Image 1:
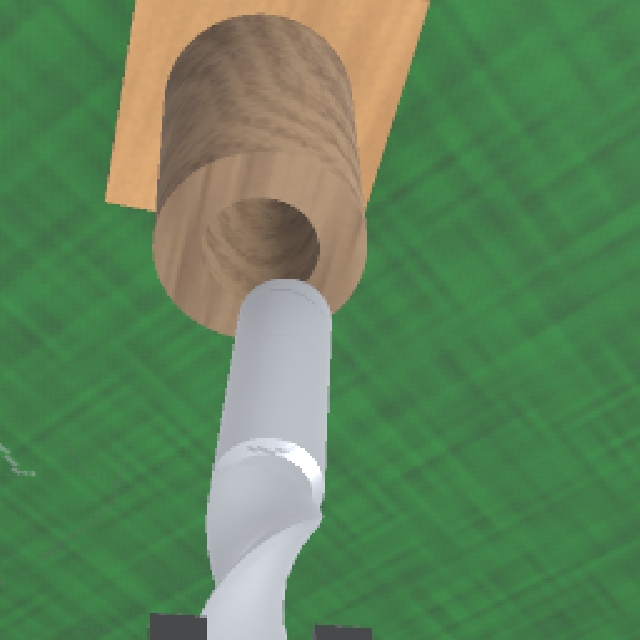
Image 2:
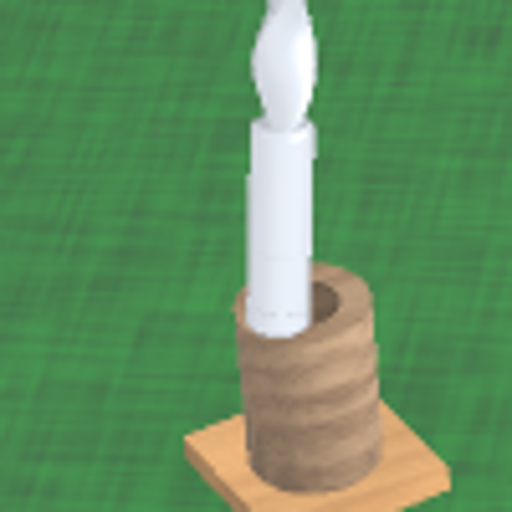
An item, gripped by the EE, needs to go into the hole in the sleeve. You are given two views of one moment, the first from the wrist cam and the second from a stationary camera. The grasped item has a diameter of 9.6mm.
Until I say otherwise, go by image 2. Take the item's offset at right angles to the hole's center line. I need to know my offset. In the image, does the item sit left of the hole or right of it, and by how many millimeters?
Left of it, 4.1 mm
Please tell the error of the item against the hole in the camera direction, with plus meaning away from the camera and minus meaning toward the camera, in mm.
-6.7 mm
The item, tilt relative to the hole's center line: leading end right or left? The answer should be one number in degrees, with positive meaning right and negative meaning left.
-5.7
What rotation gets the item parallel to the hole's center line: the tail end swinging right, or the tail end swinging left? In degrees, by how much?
left, 5.7 deg
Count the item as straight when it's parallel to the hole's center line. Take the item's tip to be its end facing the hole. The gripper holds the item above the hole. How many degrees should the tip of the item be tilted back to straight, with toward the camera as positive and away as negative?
-9.6°
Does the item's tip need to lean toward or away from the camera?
It needs to lean away from the camera.
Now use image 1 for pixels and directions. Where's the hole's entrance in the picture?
x=260, y=251
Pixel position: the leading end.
x=285, y=318
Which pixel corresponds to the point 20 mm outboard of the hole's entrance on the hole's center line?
x=261, y=375
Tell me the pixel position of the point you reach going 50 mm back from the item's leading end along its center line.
x=255, y=604
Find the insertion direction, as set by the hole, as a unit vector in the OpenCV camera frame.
[0.00, -0.75, 0.66]
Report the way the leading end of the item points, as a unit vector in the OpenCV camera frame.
[0.07, -0.61, 0.79]
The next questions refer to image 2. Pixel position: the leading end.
x=277, y=326
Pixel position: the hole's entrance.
x=302, y=303
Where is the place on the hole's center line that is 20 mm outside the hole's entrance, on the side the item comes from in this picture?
x=293, y=197
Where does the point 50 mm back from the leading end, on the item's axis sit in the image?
x=284, y=25
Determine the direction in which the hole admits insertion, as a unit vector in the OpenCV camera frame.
[0.05, 0.84, 0.53]
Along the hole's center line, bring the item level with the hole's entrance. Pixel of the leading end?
x=278, y=331
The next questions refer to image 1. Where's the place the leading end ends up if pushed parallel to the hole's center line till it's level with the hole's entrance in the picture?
x=285, y=313
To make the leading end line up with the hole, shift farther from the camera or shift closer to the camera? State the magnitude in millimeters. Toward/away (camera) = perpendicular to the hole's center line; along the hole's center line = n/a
closer, 7.5 mm
